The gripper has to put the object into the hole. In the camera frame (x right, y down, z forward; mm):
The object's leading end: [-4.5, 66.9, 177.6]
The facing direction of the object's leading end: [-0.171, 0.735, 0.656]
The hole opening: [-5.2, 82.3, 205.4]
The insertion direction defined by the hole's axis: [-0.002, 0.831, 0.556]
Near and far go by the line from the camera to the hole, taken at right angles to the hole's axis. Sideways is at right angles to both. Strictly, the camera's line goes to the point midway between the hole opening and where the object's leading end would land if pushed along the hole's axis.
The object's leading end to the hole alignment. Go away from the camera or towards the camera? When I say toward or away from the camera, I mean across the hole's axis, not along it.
away
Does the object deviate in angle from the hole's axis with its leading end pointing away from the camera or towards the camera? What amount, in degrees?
away, 8°
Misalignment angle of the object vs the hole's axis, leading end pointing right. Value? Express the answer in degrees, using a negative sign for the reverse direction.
-9
